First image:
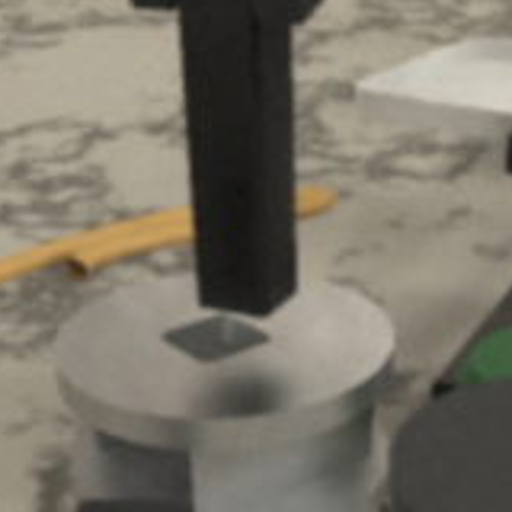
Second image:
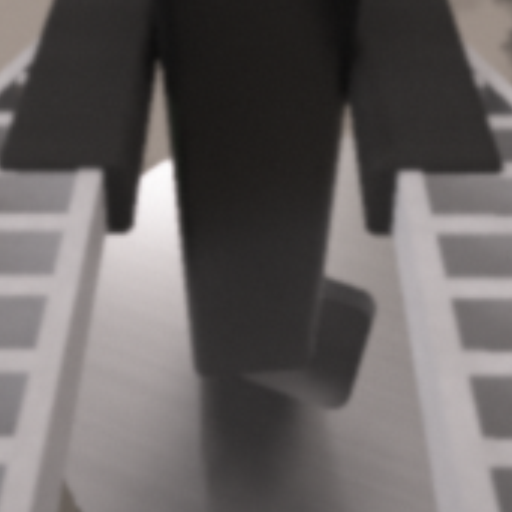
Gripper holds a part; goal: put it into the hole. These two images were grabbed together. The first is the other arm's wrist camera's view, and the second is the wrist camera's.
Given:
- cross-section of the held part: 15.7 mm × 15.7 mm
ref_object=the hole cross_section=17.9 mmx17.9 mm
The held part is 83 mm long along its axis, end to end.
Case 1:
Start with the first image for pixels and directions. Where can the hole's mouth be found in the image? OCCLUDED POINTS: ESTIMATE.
(215, 337)
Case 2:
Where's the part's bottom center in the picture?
(248, 297)
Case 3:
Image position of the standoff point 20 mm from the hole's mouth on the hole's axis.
(209, 244)
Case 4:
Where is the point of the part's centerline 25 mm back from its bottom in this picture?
(242, 173)
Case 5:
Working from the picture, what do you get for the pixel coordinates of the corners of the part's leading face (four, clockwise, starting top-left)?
(194, 306), (231, 277), (300, 289), (266, 319)
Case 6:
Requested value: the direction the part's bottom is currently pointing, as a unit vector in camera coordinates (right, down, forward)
[0.02, 0.83, 0.56]
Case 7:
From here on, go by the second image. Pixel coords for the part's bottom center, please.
(249, 313)
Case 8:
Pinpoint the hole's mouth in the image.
(302, 331)
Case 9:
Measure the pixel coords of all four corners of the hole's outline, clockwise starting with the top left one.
(265, 254), (381, 295), (344, 416), (220, 368)
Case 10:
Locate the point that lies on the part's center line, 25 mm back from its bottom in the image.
(249, 225)
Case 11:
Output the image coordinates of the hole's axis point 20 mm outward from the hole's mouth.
(309, 269)
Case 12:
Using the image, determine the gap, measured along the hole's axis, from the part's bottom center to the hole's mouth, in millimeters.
9.7 mm
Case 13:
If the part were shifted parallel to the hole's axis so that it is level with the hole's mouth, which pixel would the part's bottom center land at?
(249, 341)
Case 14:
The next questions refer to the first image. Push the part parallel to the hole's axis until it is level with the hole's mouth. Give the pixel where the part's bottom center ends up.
(250, 342)
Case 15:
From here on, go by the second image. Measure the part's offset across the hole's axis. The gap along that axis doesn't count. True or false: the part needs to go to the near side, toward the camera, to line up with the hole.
False
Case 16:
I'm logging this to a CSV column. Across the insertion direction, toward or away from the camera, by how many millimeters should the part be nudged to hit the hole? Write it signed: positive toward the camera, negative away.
-2.0
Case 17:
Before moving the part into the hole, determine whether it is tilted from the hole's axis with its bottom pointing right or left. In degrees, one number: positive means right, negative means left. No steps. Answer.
0
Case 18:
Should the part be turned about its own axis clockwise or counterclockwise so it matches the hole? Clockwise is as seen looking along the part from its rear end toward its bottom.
Clockwise
